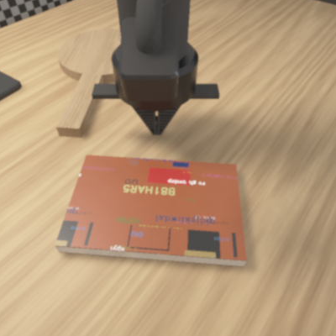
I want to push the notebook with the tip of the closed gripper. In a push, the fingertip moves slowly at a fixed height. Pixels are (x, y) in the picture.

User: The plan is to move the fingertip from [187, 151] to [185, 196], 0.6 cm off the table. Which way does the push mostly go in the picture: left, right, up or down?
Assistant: down

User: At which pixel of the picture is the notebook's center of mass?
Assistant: [155, 204]

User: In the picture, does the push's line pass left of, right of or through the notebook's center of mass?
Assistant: Right of it

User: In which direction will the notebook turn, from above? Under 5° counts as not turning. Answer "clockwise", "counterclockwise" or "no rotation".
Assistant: clockwise
